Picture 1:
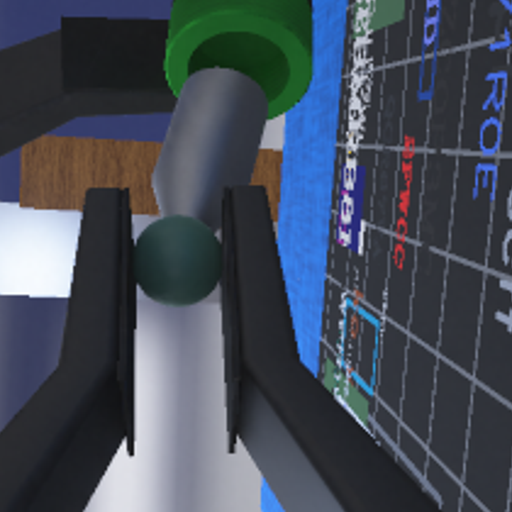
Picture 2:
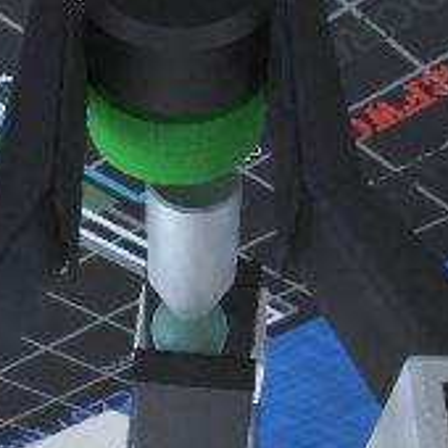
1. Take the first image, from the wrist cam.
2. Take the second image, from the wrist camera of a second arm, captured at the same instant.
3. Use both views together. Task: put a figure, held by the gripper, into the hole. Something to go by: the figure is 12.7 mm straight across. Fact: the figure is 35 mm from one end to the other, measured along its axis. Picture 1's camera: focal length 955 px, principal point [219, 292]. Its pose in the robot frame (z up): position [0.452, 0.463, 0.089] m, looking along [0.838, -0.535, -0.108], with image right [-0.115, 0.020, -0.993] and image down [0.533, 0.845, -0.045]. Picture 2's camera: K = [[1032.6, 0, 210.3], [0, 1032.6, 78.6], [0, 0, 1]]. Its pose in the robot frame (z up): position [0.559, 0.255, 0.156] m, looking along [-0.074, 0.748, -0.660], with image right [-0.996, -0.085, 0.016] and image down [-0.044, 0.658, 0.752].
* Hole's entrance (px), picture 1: [238, 72]
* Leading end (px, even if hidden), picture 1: [225, 100]
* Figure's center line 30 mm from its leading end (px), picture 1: [176, 263]
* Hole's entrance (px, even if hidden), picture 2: [175, 120]
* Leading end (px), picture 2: [194, 178]
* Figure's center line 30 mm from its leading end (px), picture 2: [189, 329]
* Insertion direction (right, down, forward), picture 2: [0.04, -0.72, -0.70]
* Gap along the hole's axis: 9.2 mm
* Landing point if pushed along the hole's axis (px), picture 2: [196, 131]
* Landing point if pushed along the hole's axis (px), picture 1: [228, 57]

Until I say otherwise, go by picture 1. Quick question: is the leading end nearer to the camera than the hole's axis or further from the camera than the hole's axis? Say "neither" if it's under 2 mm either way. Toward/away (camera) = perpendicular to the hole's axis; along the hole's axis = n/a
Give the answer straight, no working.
Nearer

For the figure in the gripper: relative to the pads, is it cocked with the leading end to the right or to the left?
Right

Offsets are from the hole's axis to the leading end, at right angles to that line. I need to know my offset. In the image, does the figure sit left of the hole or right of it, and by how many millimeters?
Left of it, 1.7 mm

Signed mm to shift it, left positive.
-1.7 mm

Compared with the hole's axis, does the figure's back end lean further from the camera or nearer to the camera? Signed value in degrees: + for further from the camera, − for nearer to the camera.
-1

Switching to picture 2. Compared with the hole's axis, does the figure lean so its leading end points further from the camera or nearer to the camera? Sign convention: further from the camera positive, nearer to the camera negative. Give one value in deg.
9

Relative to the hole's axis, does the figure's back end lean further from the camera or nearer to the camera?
Nearer
